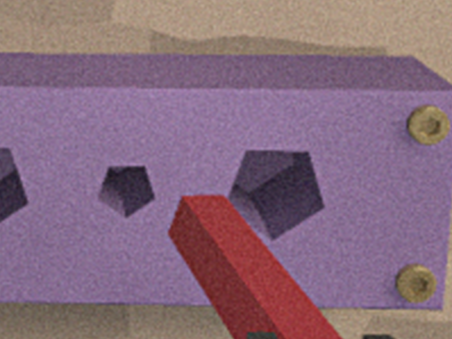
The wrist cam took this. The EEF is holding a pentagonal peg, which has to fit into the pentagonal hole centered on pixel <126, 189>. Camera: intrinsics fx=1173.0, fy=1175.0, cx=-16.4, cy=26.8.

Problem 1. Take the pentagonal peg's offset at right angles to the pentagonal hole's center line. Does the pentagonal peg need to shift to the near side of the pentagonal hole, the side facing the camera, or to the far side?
far
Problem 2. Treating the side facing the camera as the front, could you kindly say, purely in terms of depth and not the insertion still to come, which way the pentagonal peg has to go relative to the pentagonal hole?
Toward the back
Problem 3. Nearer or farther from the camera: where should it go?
farther
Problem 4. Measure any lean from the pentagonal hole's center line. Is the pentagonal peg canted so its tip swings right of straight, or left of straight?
Left
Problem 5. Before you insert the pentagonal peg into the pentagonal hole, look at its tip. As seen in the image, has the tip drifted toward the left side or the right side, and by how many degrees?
The left side, 7 degrees
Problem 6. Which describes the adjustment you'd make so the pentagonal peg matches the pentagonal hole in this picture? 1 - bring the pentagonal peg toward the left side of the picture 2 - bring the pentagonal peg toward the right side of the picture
1
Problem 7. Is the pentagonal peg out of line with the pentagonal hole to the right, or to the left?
right
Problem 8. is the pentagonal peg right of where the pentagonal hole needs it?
yes
